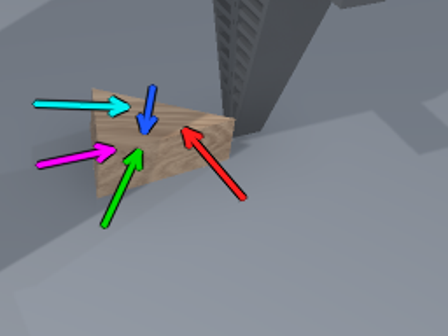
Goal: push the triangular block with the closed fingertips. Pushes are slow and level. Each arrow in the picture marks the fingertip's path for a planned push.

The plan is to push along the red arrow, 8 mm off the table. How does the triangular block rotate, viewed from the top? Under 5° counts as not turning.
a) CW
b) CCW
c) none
b
